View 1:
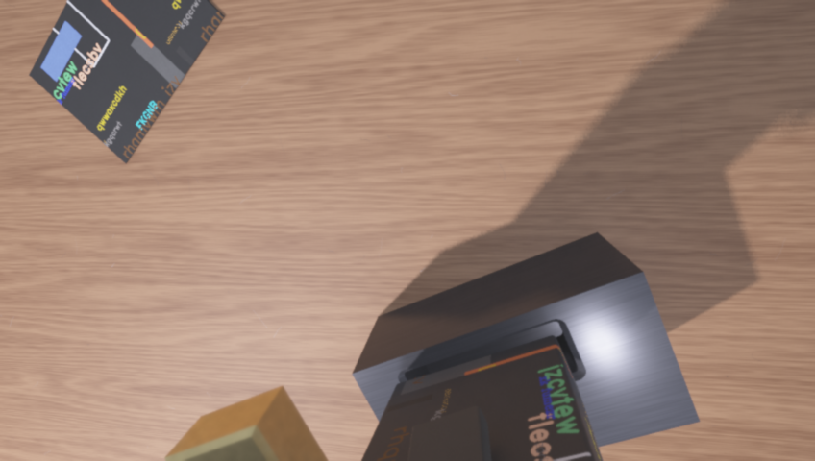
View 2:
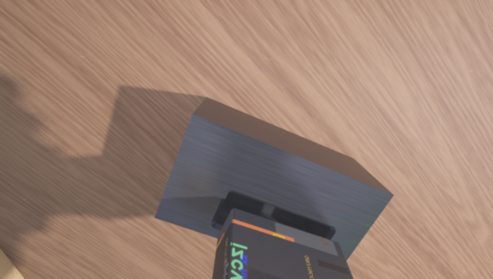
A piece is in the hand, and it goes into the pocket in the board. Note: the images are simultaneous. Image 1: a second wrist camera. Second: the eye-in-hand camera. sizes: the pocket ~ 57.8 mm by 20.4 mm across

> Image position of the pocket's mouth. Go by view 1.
(488, 375)

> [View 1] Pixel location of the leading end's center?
(481, 386)

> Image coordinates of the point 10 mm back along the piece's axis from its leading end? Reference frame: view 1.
(480, 404)

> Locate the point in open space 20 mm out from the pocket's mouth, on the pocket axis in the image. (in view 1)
(491, 416)

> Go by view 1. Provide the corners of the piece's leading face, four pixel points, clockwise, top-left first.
(394, 384), (554, 334), (579, 389), (417, 433)

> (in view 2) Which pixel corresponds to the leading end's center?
(279, 239)

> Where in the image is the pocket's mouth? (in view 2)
(274, 227)

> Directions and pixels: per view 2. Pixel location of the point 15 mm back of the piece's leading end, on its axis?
(283, 267)

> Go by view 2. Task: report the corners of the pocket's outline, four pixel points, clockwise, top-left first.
(229, 192), (333, 230), (314, 258), (214, 225)

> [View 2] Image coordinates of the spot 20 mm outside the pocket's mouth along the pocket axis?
(280, 259)

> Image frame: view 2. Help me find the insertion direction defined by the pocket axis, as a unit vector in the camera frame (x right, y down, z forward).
[-0.02, -0.33, 0.94]

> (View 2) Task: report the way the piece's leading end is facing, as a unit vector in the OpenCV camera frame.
[0.00, -0.45, 0.89]

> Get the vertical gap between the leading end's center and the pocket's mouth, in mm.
6.4 mm

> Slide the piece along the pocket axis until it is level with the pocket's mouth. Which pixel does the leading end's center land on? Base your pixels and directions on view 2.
(277, 230)

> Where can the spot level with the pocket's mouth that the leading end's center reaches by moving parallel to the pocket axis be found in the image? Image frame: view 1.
(481, 375)

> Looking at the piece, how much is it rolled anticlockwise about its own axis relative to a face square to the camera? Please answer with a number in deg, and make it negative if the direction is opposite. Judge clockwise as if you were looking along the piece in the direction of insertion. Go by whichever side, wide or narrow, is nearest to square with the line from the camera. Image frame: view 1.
27

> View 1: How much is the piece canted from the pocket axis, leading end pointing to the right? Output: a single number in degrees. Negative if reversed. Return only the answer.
4

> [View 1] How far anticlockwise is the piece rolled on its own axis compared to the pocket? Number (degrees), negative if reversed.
0

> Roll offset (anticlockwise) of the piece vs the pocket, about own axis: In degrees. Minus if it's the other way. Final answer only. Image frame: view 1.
0

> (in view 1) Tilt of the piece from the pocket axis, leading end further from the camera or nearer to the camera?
further

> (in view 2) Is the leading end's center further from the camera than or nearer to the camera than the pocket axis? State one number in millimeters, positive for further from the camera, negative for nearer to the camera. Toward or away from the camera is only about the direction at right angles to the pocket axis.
2.0

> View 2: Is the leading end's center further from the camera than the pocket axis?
yes

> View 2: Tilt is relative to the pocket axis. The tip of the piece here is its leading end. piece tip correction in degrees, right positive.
-3

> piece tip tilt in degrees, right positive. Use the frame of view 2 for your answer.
3

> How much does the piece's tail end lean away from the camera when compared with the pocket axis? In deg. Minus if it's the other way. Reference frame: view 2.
7
